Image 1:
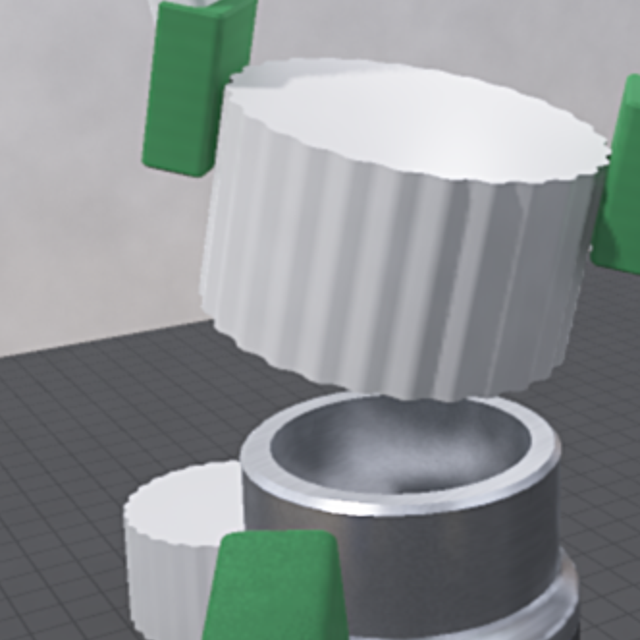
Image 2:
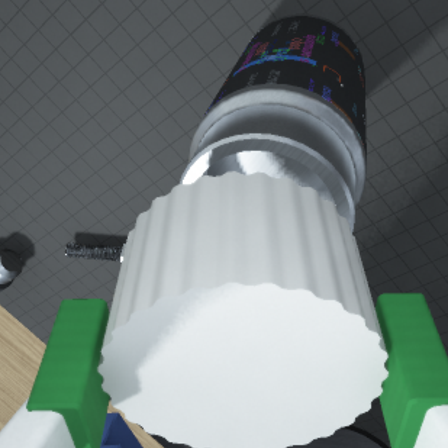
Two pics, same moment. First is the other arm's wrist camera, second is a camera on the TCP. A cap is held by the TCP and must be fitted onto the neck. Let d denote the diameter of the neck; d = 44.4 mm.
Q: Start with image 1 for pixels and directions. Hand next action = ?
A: Tilt the cap's tail end 11 degrees to the left and 7 degrees further from the camera, pivoting on its leading end. Move the cap 0.18 cm to the right. Then push it straight on.
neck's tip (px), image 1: [401, 439]
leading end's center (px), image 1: [385, 310]
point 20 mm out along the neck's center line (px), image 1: [398, 300]
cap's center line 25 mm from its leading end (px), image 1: [417, 136]
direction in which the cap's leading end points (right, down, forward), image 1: [-0.18, 0.92, 0.33]
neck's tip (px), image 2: [262, 216]
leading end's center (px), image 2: [240, 264]
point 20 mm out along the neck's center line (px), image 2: [247, 269]
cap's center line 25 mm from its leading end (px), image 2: [242, 365]
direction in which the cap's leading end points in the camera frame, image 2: [0.00, -0.59, 0.81]
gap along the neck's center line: 1.86 cm
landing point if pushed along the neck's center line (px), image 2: [255, 216]
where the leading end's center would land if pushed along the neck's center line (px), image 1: [388, 439]
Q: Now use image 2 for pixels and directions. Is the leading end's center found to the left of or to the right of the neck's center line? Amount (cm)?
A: left, 0.17 cm
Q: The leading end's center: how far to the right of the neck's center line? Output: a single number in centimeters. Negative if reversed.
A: -0.17
